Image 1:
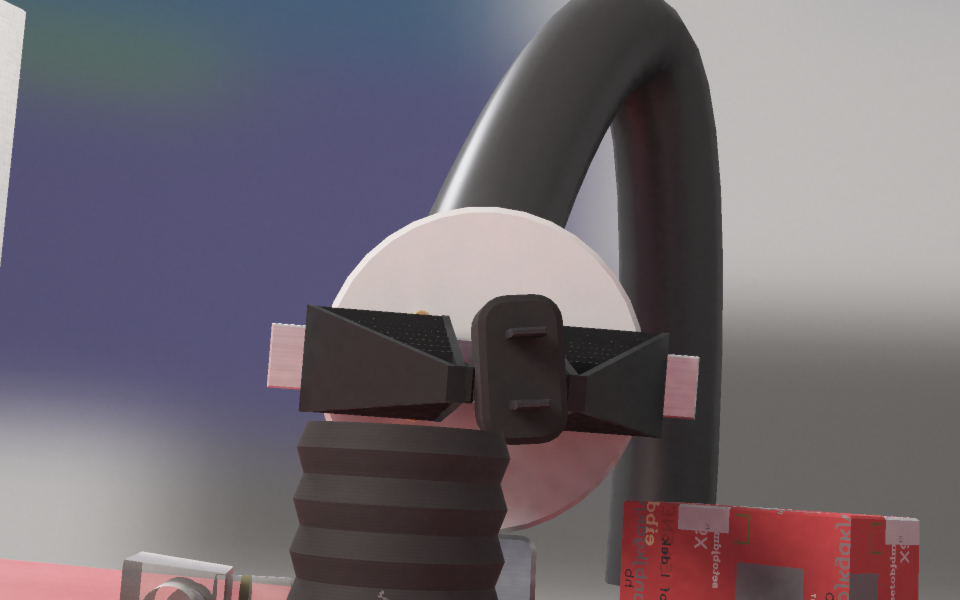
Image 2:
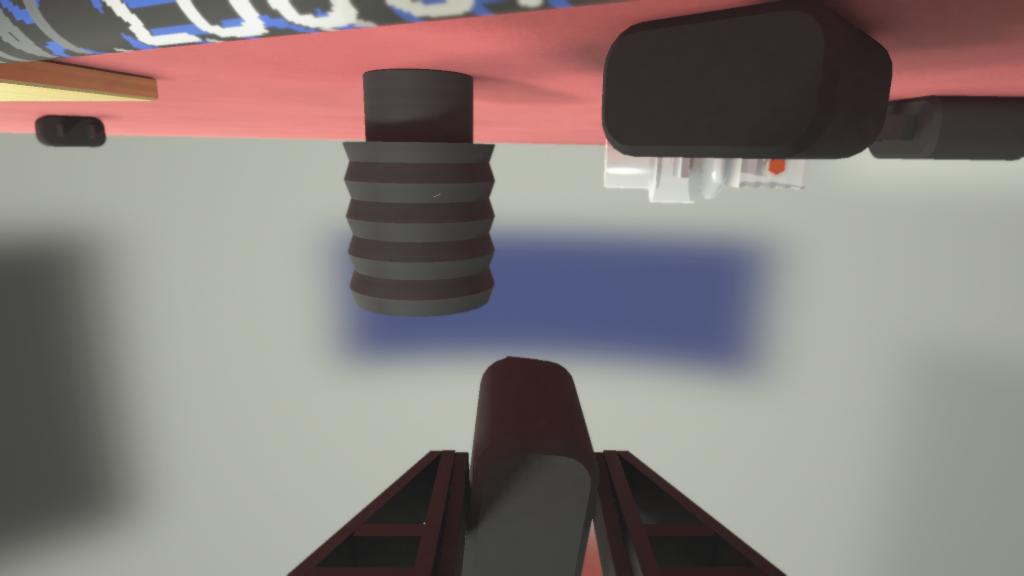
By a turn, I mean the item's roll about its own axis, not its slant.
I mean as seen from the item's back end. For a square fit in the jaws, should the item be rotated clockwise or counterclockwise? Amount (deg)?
Counterclockwise, 7 degrees
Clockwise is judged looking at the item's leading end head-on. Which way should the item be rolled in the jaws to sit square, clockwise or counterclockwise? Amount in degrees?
Clockwise, 7 degrees
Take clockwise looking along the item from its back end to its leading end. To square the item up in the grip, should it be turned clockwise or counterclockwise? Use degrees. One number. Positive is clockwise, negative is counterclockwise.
-7
